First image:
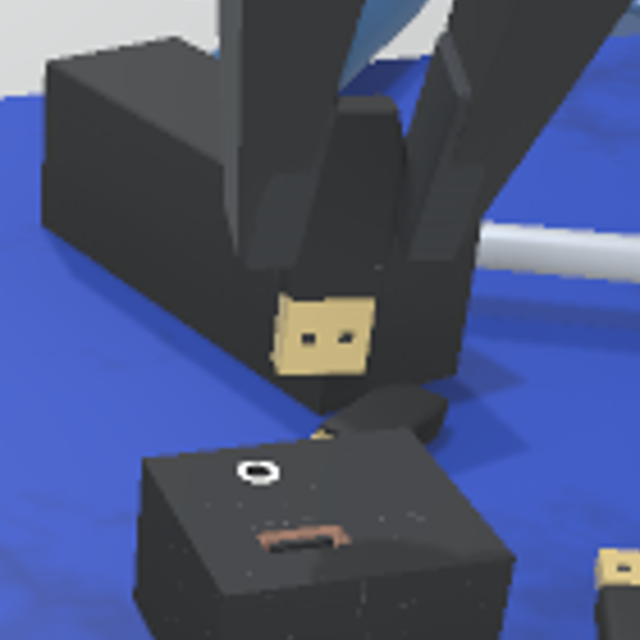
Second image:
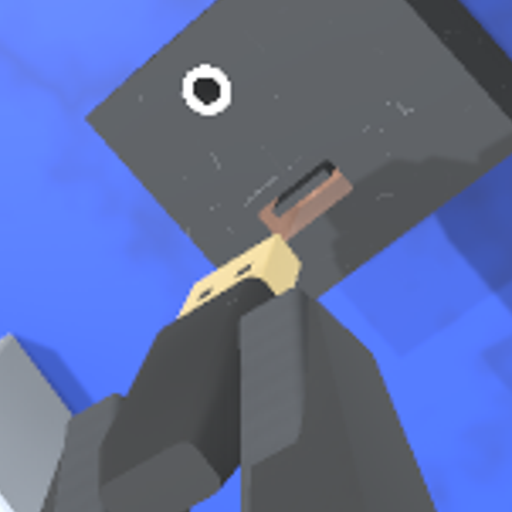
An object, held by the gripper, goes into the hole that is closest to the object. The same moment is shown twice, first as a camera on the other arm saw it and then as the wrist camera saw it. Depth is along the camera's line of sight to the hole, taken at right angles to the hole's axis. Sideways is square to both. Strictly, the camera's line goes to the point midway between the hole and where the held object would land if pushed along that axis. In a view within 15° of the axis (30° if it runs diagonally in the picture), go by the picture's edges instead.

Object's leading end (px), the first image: (317, 366)
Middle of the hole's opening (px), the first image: (304, 538)
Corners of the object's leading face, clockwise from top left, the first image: (271, 360), (355, 356), (364, 372), (279, 376)
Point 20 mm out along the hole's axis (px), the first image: (319, 417)
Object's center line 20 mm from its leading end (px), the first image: (337, 233)
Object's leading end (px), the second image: (247, 274)
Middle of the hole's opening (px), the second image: (304, 201)
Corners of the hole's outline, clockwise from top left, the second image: (256, 214), (327, 158), (354, 188), (282, 243)
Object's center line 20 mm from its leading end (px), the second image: (207, 371)
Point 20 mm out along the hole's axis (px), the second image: (274, 267)
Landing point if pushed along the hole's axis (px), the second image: (291, 185)
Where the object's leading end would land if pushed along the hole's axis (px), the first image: (298, 529)
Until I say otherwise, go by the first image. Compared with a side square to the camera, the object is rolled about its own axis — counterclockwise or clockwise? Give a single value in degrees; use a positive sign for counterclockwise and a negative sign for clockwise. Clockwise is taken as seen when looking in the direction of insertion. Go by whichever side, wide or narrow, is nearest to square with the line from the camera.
19
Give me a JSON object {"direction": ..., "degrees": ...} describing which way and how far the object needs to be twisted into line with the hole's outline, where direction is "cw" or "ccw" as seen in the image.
{"direction": "ccw", "degrees": 6}
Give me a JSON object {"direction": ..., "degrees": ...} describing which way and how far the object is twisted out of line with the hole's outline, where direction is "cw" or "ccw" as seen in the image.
{"direction": "cw", "degrees": 6}
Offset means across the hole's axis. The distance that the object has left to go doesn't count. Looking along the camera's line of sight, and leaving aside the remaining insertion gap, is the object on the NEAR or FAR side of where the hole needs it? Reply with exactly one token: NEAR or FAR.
FAR
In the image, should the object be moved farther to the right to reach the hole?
Yes
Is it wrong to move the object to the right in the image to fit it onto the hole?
No
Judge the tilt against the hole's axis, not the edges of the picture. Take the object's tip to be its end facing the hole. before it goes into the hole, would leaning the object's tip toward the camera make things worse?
no
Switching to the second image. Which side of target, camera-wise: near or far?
Near.
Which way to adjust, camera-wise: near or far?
Far.
